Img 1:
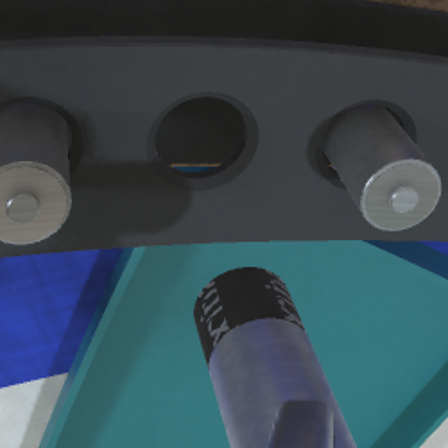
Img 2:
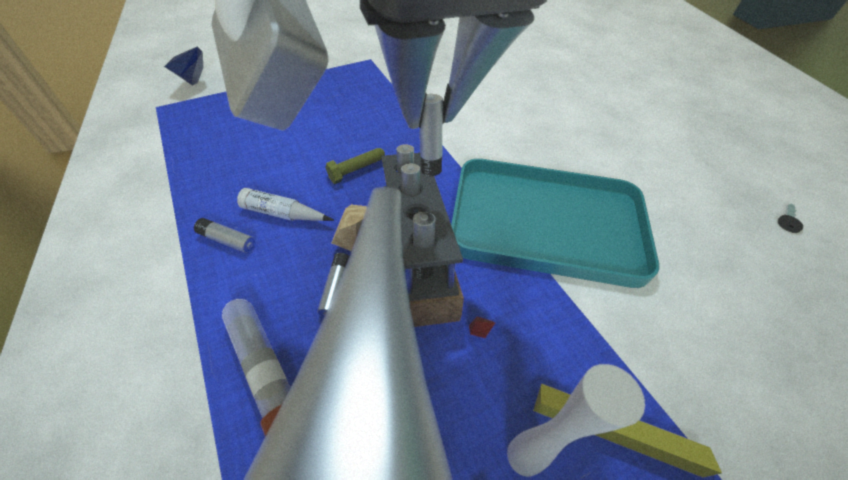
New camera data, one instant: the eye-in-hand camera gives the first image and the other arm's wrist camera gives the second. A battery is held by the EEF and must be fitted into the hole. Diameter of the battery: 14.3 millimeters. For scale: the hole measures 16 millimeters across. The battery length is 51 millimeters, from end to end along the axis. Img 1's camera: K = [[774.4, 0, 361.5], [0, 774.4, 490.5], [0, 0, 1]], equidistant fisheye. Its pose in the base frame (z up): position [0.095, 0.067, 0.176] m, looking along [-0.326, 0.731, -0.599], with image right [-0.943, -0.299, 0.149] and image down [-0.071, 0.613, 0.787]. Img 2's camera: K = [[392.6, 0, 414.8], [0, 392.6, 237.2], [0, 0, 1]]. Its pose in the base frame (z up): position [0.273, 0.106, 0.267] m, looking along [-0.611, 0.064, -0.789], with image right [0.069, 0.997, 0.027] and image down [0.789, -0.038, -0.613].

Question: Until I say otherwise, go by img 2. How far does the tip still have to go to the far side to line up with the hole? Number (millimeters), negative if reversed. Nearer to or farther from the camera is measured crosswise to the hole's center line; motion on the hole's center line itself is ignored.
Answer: -2.7
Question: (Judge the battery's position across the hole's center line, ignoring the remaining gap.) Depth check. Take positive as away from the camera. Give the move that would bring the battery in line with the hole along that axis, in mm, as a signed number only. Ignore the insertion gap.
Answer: -2.7
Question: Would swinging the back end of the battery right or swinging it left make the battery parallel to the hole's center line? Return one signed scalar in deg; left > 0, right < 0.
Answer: -2.2
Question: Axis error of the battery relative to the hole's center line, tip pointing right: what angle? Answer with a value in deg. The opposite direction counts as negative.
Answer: 2.2
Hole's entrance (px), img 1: (203, 142)
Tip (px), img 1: (241, 306)
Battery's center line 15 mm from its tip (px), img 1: (265, 372)
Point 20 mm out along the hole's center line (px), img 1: (225, 202)
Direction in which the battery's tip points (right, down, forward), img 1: [-0.32, -0.75, 0.58]
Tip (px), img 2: (431, 170)
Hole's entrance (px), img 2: (416, 211)
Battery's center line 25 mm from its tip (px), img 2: (431, 137)
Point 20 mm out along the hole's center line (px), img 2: (416, 188)
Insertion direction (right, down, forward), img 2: [0.00, 0.74, 0.67]
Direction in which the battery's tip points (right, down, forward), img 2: [0.04, 0.73, 0.68]
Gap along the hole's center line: 32.9 mm
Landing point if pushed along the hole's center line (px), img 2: (430, 209)
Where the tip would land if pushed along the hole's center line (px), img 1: (202, 192)
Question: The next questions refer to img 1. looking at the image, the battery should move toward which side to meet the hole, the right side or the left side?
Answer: the right side
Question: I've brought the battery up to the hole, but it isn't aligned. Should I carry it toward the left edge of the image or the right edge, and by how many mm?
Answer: The right edge, 3.0 mm
